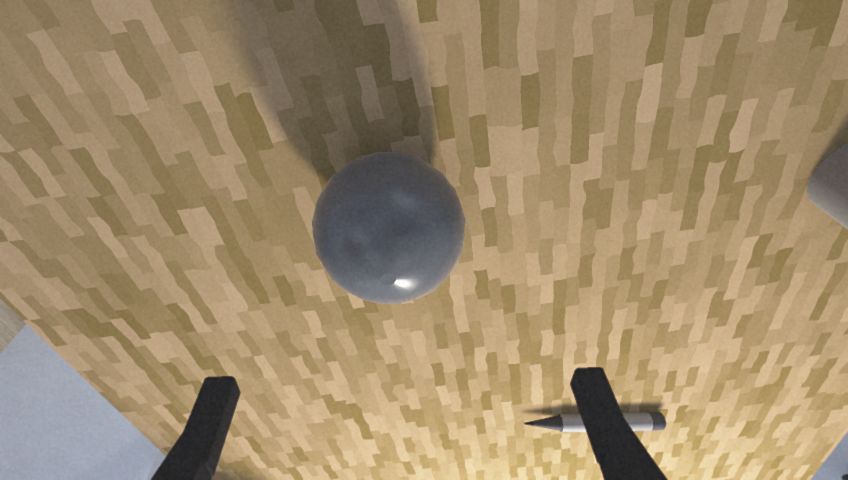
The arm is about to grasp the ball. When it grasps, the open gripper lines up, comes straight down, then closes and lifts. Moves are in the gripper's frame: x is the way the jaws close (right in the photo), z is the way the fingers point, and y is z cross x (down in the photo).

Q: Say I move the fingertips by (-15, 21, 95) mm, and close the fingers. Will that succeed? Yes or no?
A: Yes
